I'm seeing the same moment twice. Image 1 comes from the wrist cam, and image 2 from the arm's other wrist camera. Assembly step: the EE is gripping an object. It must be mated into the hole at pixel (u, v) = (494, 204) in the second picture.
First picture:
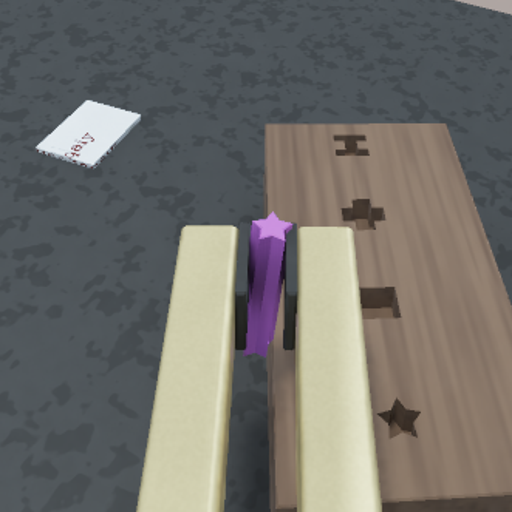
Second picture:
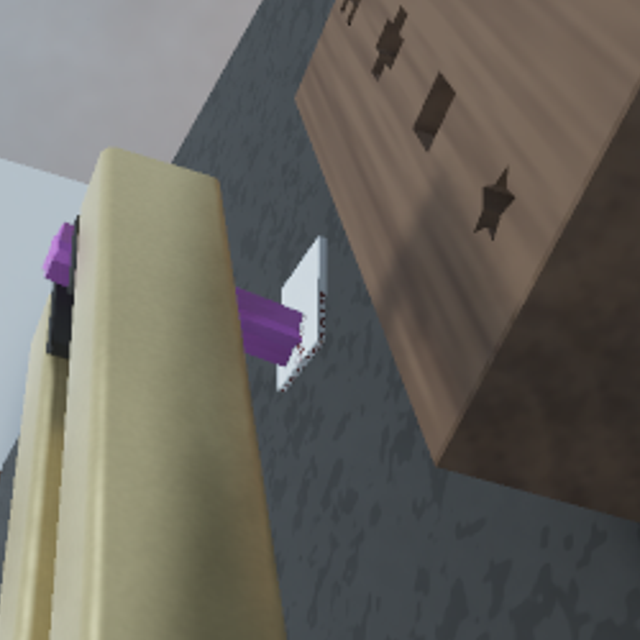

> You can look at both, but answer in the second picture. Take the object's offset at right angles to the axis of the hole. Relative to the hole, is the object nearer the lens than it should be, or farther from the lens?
Farther
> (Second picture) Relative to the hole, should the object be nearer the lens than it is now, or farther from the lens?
Nearer
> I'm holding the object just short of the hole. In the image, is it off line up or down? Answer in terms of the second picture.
down
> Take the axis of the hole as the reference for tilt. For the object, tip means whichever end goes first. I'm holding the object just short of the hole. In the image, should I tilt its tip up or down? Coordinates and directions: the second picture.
Up
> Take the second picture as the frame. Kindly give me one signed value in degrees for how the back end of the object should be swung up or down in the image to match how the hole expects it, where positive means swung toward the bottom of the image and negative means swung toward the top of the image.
+4°
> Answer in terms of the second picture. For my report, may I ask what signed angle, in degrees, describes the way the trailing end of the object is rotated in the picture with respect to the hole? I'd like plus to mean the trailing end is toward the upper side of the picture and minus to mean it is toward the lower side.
+4°
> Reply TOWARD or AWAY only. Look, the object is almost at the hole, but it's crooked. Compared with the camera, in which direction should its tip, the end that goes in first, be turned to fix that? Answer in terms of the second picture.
TOWARD
